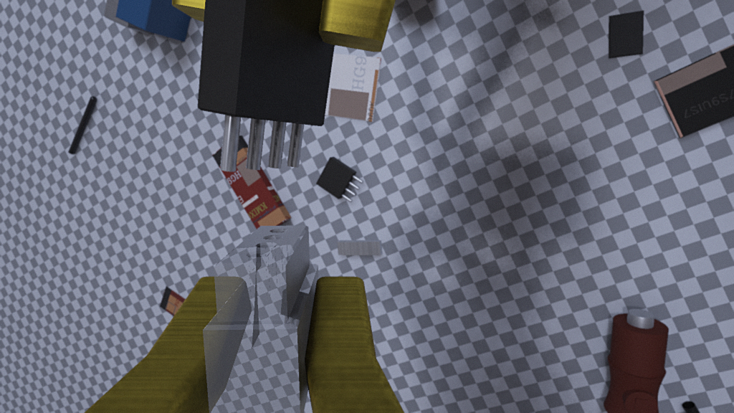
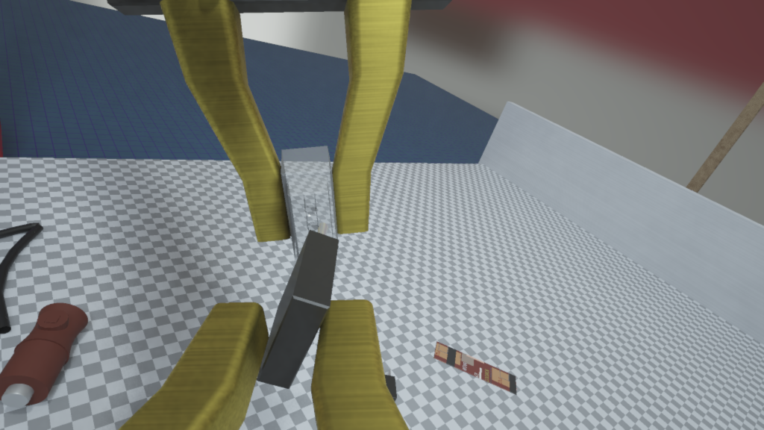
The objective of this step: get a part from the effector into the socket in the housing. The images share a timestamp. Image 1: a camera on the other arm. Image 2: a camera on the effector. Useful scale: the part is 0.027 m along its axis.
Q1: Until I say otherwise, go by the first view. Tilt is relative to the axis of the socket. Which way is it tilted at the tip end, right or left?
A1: left
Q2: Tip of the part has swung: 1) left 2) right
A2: 1
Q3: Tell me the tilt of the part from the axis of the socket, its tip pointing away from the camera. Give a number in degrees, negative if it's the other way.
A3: +5
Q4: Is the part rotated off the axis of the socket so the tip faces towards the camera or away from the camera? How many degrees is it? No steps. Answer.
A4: away, 5 deg
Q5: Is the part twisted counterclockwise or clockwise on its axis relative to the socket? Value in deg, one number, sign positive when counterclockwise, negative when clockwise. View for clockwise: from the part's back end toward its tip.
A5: -25
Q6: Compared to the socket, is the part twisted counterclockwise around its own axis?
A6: no
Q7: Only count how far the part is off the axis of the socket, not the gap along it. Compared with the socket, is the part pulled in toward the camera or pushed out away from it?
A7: Pulled in
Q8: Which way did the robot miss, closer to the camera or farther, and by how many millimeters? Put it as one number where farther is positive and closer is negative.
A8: -4.1 mm
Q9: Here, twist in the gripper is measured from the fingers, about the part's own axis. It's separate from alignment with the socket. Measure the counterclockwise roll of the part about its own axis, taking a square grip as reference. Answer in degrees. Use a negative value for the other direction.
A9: -25
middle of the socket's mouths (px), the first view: (269, 240)
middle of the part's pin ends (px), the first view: (264, 168)
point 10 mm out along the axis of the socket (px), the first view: (266, 180)
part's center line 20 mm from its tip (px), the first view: (279, 27)
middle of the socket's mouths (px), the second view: (313, 236)
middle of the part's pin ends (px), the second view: (311, 253)
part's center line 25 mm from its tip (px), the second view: (292, 338)
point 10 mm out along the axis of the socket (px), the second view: (315, 260)
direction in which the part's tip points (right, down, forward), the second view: [-0.01, -0.50, 0.86]
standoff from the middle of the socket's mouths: 12.3 mm
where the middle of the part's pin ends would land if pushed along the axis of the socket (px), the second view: (309, 222)
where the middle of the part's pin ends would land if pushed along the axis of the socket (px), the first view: (268, 247)
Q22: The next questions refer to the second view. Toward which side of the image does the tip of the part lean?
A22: Right
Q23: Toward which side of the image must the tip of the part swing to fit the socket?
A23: Left
